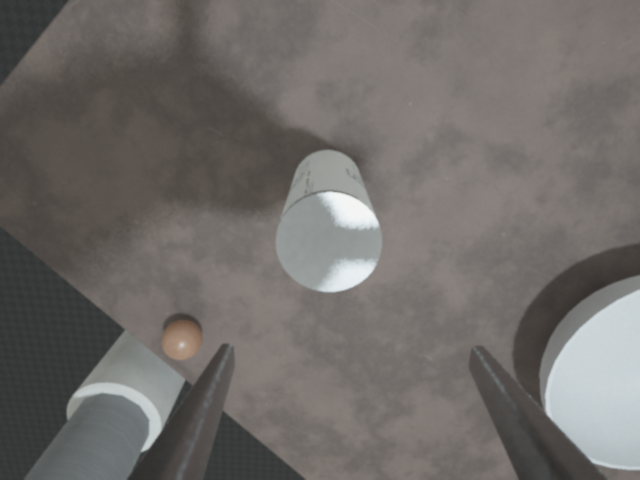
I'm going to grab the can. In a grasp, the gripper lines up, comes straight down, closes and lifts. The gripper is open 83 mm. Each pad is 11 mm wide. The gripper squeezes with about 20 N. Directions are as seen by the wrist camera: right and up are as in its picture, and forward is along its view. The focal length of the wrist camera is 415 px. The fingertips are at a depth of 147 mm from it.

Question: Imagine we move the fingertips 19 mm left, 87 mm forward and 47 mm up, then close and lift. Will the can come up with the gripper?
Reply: Yes
